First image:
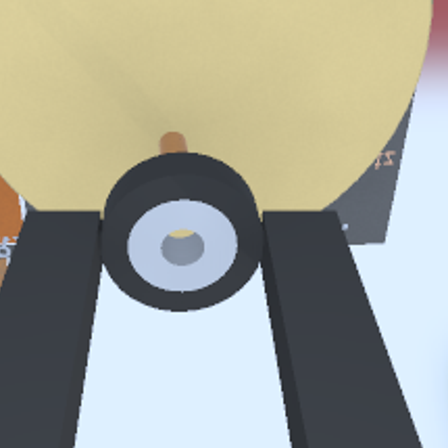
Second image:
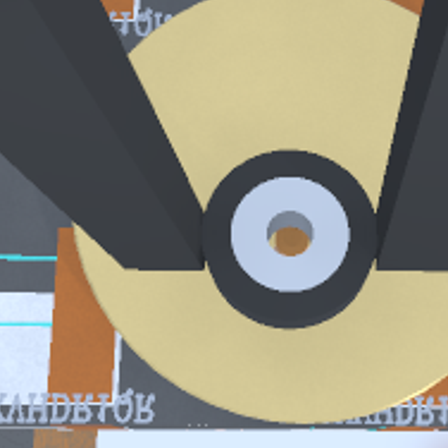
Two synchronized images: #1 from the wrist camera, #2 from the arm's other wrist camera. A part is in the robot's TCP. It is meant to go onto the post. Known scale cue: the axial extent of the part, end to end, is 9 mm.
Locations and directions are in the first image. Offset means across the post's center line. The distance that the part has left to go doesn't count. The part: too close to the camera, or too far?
Too far
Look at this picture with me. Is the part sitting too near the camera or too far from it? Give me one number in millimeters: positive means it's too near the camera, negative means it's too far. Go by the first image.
-2.1 mm
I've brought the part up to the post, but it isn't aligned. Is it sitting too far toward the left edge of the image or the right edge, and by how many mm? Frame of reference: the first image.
The left edge, 0.7 mm
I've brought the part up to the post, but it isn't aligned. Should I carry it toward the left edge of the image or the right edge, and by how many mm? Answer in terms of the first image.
The right edge, 0.7 mm
